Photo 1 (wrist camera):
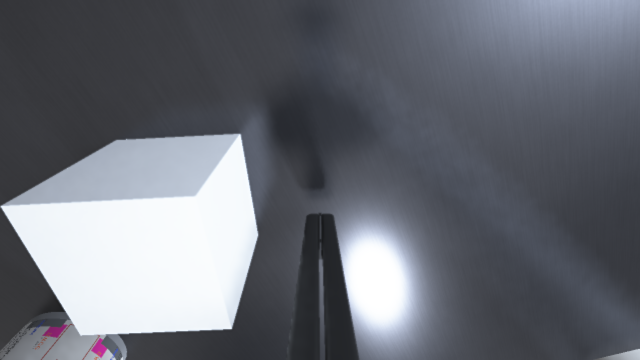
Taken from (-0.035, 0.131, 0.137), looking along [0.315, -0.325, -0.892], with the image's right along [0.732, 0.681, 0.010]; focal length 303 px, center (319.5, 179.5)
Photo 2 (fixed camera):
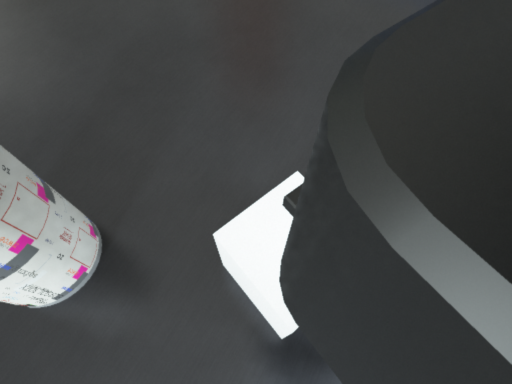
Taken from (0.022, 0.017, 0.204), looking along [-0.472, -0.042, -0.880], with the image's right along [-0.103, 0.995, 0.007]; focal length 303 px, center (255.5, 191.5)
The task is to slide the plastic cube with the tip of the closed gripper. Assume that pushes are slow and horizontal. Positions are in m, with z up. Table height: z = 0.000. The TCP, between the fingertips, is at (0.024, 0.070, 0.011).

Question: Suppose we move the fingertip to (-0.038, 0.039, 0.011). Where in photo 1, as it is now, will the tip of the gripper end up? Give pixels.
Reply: (176, 182)

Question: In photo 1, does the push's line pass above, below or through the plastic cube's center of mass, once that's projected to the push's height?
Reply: Above it

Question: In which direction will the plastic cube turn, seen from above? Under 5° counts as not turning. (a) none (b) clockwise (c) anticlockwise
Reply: c

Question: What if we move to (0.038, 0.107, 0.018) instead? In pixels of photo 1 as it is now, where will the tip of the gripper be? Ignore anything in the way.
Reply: (397, 193)

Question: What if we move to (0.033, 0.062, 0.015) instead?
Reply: (322, 241)

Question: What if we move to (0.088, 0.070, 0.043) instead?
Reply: (420, 333)

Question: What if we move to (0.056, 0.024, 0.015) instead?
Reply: (306, 302)

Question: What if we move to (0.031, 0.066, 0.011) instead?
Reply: (324, 229)
